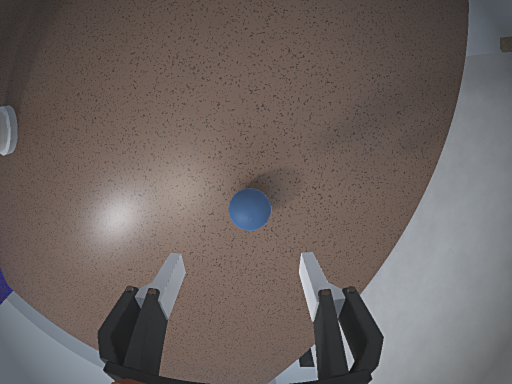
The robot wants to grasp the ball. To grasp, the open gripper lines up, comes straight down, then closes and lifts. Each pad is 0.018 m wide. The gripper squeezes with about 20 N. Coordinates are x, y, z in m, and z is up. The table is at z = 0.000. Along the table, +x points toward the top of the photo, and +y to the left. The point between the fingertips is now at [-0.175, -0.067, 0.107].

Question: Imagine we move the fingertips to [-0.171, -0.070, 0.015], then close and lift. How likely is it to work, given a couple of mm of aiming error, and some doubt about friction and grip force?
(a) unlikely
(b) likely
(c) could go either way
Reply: b
